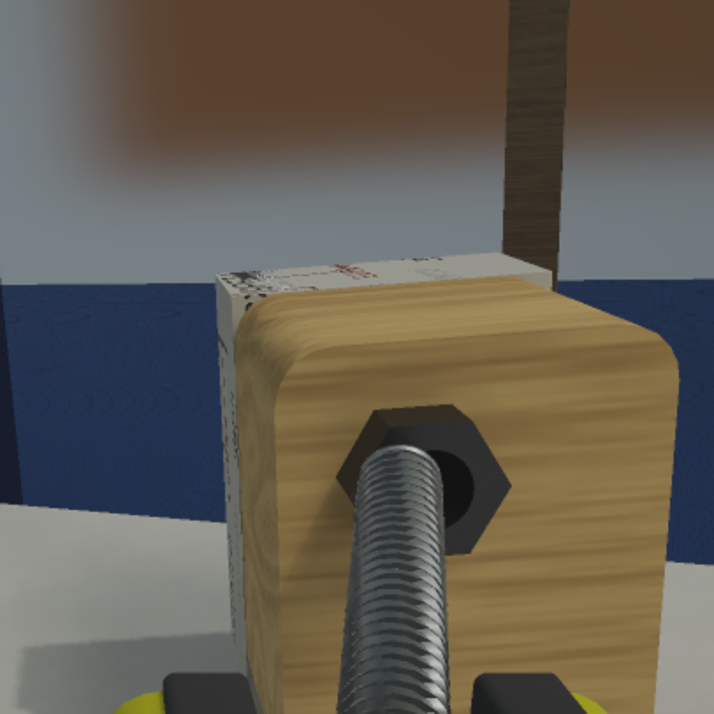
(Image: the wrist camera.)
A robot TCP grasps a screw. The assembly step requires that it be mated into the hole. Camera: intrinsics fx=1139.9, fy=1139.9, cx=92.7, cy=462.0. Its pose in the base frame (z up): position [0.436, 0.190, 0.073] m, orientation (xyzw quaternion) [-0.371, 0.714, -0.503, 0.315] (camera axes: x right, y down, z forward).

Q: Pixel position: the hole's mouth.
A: (430, 491)
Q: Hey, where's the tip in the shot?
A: (399, 478)
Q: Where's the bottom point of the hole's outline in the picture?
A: (426, 532)
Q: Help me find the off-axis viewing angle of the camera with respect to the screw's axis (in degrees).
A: 28.8
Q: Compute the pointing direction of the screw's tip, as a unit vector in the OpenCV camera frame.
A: [0.24, -0.47, 0.85]
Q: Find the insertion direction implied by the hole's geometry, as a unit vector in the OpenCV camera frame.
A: [0.00, -0.30, 0.96]
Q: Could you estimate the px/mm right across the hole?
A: 7.9
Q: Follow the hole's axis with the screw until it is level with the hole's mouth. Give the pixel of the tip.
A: (387, 463)
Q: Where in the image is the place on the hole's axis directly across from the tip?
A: (444, 507)
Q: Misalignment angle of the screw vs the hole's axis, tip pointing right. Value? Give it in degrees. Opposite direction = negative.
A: 14.0
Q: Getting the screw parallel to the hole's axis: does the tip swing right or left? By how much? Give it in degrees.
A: 14.0° left
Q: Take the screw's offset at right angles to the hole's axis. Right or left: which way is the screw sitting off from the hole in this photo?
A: left
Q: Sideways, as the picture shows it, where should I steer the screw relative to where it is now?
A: Further right
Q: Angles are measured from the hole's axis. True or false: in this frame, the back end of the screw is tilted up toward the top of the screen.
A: False
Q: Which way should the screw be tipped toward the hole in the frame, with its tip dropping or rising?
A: dropping
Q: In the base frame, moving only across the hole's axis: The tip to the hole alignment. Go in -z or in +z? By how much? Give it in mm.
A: 4.2 mm -z
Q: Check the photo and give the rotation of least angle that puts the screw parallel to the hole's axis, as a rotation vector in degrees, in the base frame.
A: [5, 9, 15]
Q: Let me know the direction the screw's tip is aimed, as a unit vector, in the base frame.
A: [0.67, -0.72, 0.18]
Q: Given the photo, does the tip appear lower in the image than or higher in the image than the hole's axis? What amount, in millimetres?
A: 3.7 mm higher
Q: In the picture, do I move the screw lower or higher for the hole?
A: Move it lower in the picture.
